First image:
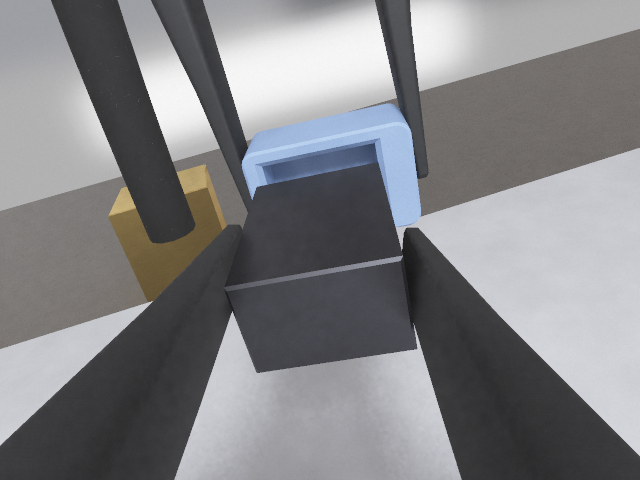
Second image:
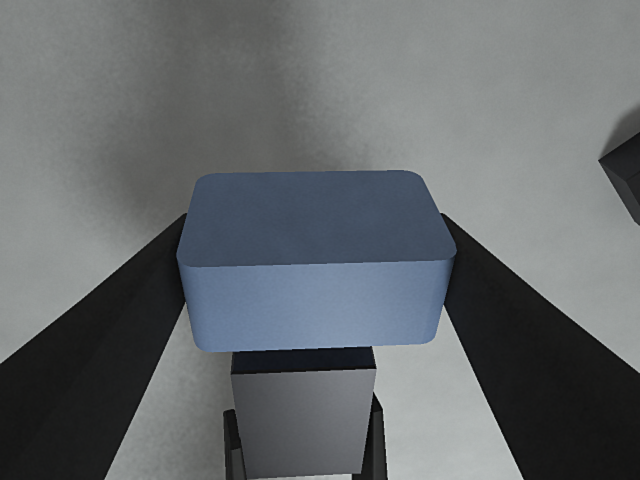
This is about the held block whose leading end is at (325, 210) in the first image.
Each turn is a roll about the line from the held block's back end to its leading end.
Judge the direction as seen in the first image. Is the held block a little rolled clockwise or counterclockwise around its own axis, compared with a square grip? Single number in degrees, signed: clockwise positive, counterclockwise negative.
-13
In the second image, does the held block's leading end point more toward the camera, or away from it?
Toward
